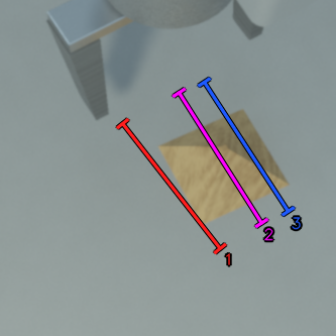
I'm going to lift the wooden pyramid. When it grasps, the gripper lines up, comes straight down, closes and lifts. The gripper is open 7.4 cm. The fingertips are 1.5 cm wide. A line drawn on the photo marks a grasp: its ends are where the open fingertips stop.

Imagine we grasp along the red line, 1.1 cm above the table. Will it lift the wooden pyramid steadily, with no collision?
No.
